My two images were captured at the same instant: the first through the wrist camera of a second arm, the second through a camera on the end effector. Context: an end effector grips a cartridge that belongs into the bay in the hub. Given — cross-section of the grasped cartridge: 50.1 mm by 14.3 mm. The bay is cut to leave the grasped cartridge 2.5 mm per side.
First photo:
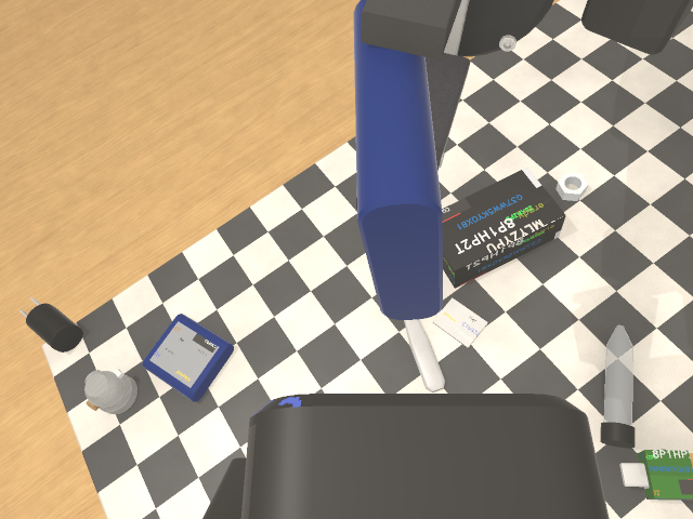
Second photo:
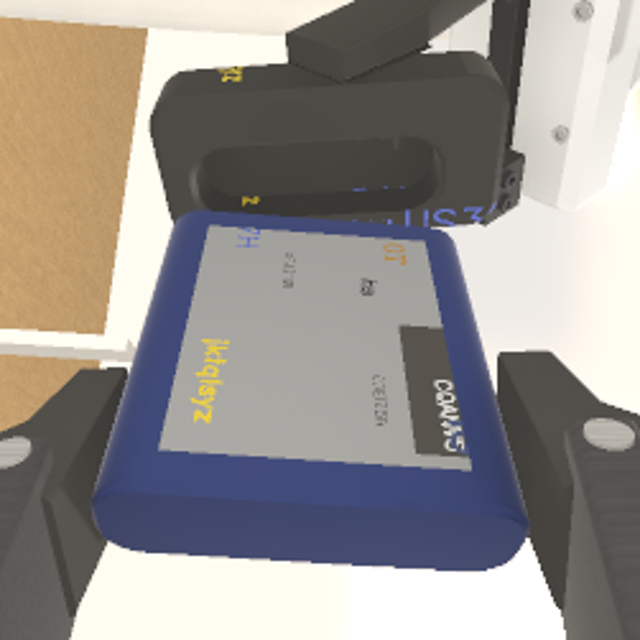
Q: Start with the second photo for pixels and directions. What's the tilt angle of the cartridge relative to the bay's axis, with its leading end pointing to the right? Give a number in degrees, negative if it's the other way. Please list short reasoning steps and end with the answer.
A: Leading end at [313, 249]
50 mm back along its center line: [310, 507]
If it were straight, that would be at [311, 505]
The difference has a component of 0.8 px to the left
At about 8.46 px/mm, that's 0.8 / 8.46 = 0.1 mm
Its rear end leans asin(0.1 / 50) = 0° that way
Answer: 0
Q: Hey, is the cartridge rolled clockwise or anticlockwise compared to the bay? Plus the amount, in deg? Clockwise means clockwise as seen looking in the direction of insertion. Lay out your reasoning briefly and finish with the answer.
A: Across its leading end, its midline runs from [177, 239] to [449, 259]
Matched to the bay, that would run from [179, 255] to [452, 242]
So it's rolled about 9° clockwise
Answer: Clockwise, 9°
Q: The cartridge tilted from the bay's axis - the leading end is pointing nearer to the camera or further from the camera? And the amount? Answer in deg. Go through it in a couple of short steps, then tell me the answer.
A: If it were straight, the cartridge would be seen about 37° from end-on
It's seen about 38° from end-on
Its rear end leans 38 - 37 = 1° further from the camera, so its leading end points nearer to the camera
Answer: Nearer, 1°
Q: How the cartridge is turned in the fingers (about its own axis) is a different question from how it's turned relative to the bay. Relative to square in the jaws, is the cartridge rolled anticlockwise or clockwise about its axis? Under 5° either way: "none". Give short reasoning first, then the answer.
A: Across its leading end, its midline runs from [177, 239] to [449, 259]
Square in the fingers, that would run from [179, 255] to [452, 242]
So it's rolled about 9° clockwise
Answer: Clockwise
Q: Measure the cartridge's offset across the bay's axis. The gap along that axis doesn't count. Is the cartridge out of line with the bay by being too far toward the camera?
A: Yes
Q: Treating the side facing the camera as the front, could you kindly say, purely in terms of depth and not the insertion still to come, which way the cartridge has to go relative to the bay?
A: Toward the back
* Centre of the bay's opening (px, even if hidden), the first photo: [372, 455]
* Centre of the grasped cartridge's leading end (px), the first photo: [406, 273]
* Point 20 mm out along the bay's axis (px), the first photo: [370, 342]
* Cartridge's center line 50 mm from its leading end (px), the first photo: [394, 90]
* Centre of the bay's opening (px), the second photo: [317, 183]
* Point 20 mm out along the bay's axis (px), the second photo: [317, 235]
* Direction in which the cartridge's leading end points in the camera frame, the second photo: [0.03, -0.62, 0.78]
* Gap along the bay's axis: 34.6 mm
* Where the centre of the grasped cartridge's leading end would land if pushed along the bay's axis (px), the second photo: [314, 153]
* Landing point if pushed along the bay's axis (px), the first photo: [417, 455]
